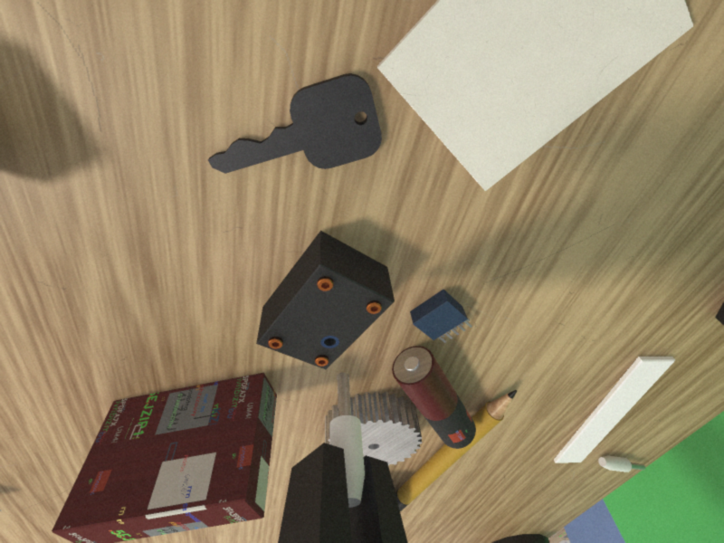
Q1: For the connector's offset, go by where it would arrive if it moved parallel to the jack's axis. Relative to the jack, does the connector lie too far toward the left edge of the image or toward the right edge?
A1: It lies too far toward the right edge.
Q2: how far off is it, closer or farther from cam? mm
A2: closer, 5.7 mm
